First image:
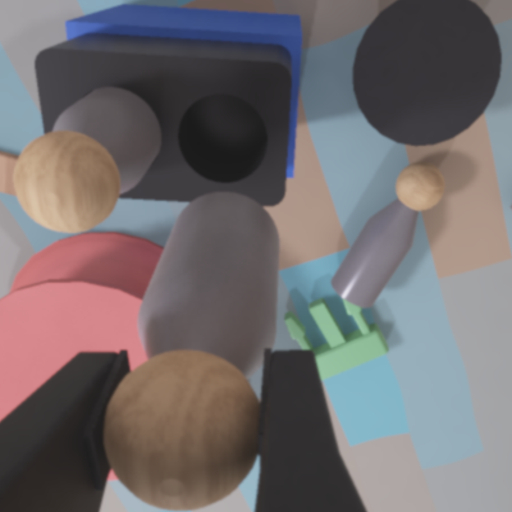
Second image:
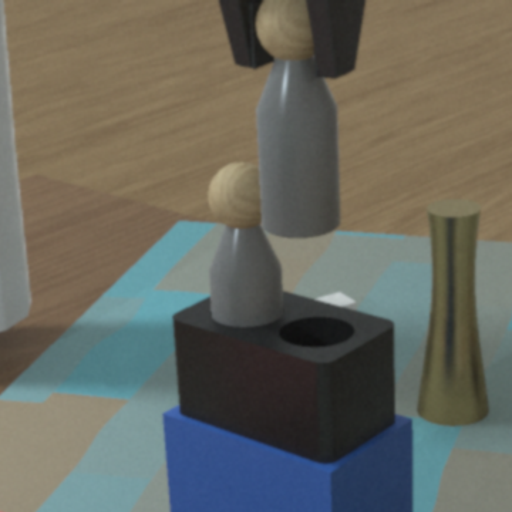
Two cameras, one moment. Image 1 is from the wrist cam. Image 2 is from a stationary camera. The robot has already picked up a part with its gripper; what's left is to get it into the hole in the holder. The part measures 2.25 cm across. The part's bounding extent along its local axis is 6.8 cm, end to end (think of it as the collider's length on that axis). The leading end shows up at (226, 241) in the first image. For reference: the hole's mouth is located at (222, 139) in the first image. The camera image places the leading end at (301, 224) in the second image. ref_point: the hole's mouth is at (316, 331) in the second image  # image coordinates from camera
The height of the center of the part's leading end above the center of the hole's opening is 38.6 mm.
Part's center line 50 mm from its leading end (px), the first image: (193, 390)
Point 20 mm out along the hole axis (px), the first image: (214, 163)
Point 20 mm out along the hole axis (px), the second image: (314, 270)
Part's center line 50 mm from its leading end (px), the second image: (294, 52)
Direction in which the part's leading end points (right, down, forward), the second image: [0.05, 0.91, 0.41]
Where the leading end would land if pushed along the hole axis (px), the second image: (306, 347)
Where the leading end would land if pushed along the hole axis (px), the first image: (240, 182)
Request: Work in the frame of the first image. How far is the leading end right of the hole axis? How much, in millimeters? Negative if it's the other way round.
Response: 7.4
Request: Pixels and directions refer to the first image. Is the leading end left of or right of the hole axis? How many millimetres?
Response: Right, 7.4 mm
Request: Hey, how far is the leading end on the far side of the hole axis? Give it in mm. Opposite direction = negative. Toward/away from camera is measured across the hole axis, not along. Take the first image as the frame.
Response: 9.4
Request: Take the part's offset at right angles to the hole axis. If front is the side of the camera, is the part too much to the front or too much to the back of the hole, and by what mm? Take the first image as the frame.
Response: Too much to the back, 9.4 mm.
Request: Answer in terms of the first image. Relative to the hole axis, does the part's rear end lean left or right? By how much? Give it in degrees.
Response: 0 degrees
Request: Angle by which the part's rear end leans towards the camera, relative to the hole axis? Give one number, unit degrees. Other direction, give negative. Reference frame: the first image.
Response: 0
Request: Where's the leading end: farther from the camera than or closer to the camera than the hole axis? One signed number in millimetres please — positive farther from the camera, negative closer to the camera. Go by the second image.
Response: -11.5
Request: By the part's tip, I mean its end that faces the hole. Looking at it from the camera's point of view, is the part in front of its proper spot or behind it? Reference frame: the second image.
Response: front
